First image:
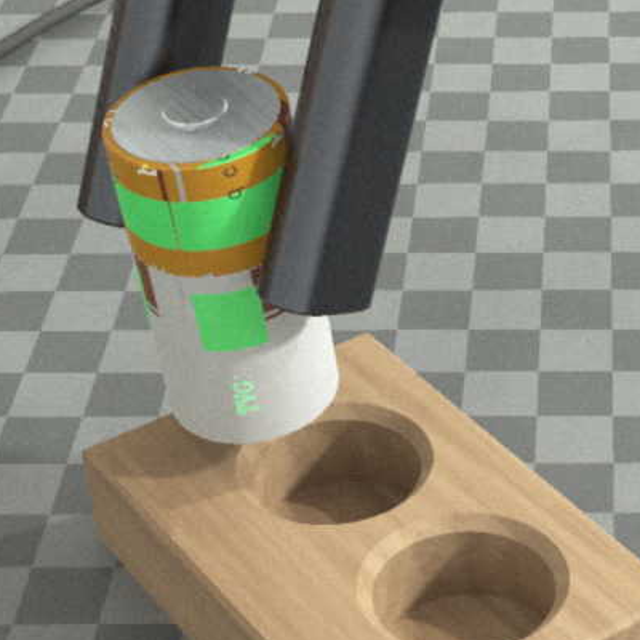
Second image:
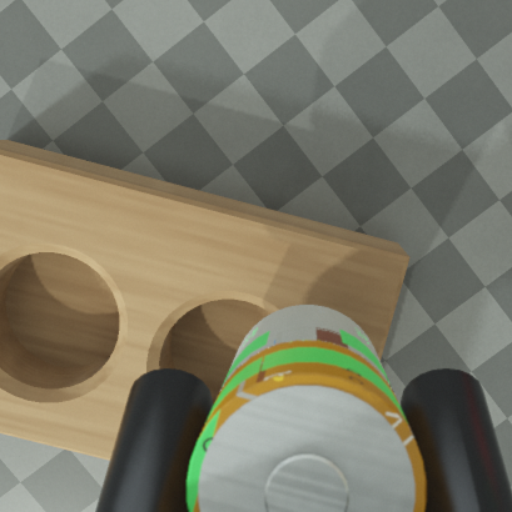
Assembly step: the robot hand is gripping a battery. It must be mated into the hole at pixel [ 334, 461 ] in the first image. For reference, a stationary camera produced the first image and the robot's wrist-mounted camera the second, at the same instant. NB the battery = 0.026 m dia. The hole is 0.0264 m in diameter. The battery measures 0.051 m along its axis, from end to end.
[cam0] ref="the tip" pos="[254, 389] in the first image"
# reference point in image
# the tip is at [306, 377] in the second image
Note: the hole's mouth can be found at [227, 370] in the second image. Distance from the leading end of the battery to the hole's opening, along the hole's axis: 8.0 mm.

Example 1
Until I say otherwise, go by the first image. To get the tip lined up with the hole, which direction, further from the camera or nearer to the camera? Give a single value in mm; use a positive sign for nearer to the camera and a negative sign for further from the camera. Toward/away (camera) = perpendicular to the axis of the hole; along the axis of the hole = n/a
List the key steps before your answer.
The first image: tip at [254, 389], hole at [334, 461]
The second image: tip at [306, 377], hole at [227, 370]
Let g be the gap along the axis, d the offset away from the first image's camera, and s the offset to the right in the first image
s ≈ -10.8 mm
In the first image it looks 12.3 mm out along the axis: 0.79 g + 0.61 d + 0.01 s = 12.3
In the second image it looks 13.6 mm across the axis (right is positive): 0.91 d - 0.42 s = 13.6
Solving: g = 8.0 mm, d = 10.0 mm
So: 10.0

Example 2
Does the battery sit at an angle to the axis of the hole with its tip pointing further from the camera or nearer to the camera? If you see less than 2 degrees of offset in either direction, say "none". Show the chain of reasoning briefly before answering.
If it were straight, the battery would be seen about 54° from end-on
It's seen about 51° from end-on
Its rear end leans 54 - 51 = 3° nearer to the camera, so its tip points further from the camera
So: further

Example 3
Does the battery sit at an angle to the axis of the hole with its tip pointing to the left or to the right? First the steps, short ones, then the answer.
Tip at [254, 389]
50 mm back along its center line: [195, 114]
If it were straight, that would be at [217, 100]
The difference has a component of 22.6 px to the left
At about 7.3 px/mm, that's 22.6 / 7.3 = 3.1 mm
Its rear end leans asin(3.1 / 50) = 4° that way, so its tip points to the right
So: right
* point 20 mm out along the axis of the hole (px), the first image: [323, 354]
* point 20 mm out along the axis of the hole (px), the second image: [215, 411]
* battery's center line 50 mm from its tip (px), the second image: [306, 492]
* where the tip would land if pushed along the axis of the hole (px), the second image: [306, 363]
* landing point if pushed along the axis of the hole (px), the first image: [260, 430]

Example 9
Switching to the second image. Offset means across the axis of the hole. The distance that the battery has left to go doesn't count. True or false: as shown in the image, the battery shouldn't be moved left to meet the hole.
False

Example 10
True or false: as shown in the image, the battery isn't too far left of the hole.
True
